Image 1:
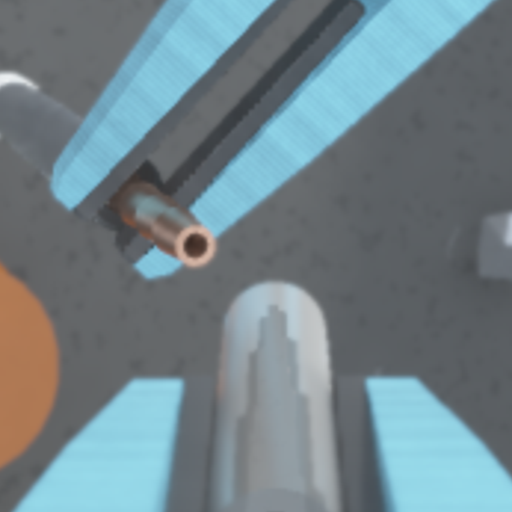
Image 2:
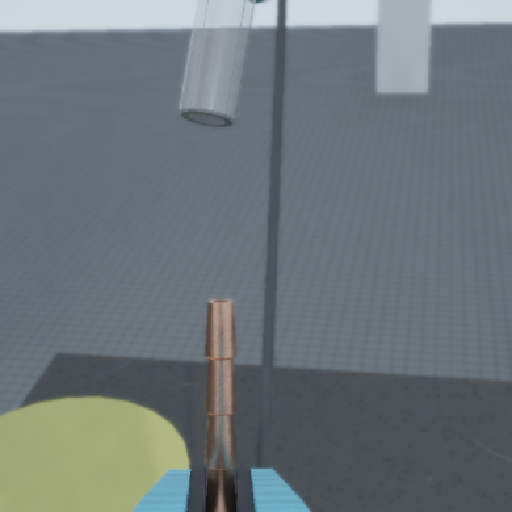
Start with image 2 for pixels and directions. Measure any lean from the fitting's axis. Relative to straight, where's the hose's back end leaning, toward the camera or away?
It's leaning away from the camera.
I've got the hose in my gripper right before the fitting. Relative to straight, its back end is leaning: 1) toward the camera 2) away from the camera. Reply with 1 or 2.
2
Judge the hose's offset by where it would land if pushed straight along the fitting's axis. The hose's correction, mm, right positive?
1.7 mm
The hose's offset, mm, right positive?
-1.7 mm
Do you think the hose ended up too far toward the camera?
No
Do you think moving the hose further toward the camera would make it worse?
No
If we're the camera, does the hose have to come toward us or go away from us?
toward us
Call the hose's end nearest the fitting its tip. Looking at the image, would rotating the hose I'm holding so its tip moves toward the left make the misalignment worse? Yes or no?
Yes
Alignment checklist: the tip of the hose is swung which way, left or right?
left
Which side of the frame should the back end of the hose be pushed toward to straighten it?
Left
